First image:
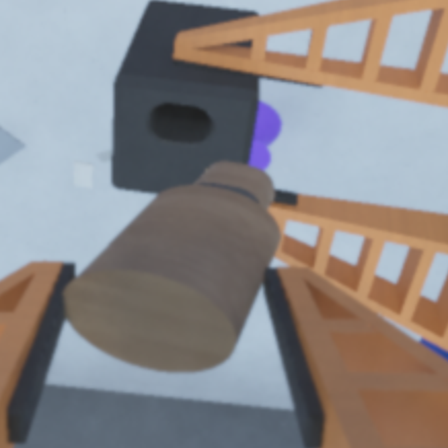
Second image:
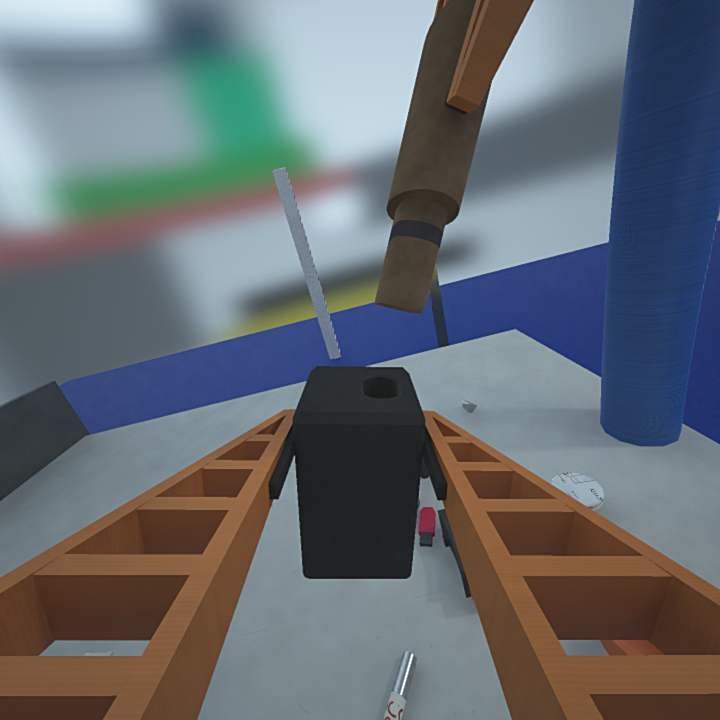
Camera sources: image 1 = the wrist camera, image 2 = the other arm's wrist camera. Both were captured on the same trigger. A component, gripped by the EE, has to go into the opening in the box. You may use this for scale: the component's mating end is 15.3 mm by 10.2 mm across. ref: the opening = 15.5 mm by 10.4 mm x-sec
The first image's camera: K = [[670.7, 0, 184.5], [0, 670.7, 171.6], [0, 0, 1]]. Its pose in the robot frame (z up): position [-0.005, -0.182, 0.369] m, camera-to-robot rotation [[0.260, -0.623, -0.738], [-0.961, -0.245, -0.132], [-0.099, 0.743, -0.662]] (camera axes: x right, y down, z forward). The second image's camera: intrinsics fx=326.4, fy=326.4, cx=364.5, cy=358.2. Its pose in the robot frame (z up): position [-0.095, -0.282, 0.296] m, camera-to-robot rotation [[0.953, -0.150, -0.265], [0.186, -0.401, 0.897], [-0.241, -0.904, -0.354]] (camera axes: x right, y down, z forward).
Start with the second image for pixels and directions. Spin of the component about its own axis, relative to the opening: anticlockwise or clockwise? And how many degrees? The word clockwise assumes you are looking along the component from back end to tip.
anticlockwise, 4 deg

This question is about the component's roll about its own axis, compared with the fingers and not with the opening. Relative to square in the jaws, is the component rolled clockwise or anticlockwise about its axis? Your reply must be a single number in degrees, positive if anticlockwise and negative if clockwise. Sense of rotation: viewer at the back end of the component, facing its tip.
-2

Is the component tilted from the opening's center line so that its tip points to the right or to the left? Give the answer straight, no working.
left

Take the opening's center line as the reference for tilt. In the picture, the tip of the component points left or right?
left

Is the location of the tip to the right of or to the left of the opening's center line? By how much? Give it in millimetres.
right, 3.5 mm

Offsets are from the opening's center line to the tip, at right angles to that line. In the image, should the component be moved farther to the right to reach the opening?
No

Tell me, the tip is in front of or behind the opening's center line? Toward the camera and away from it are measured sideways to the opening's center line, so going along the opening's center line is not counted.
in front

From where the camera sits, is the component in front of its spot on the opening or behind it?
in front

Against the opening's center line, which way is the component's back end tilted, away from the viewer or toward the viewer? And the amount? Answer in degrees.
away, 15 deg

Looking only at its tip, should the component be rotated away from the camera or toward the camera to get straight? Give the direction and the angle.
Away from the camera, 15°
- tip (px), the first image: (238, 185)
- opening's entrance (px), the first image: (180, 125)
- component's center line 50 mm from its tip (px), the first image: (156, 306)
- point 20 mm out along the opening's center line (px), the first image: (170, 170)
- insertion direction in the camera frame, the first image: [0.10, -0.55, 0.83]
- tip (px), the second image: (397, 308)
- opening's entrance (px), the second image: (380, 385)
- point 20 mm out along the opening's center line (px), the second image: (383, 318)
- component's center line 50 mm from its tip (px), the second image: (454, 70)
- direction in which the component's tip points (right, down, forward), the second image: [-0.22, 0.97, 0.11]
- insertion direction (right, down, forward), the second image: [-0.02, 0.94, 0.35]
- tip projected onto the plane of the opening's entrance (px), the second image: (392, 410)
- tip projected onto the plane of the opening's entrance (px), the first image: (242, 124)

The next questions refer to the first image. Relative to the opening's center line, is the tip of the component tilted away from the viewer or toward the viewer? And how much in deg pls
away, 12 deg

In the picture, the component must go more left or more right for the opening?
More left

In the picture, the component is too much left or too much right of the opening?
Too much right
